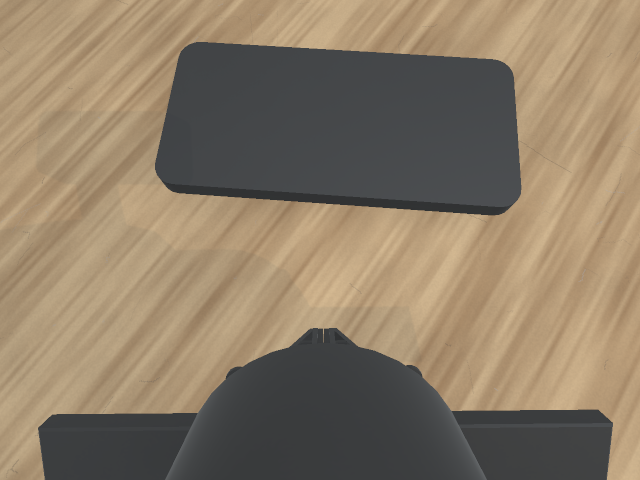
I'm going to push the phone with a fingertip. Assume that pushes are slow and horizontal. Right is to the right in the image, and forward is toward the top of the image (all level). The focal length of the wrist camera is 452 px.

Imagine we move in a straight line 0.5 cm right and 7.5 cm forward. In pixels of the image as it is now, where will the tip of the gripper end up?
(334, 148)

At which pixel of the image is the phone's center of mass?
(339, 124)

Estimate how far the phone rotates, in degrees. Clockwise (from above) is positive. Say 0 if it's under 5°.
0
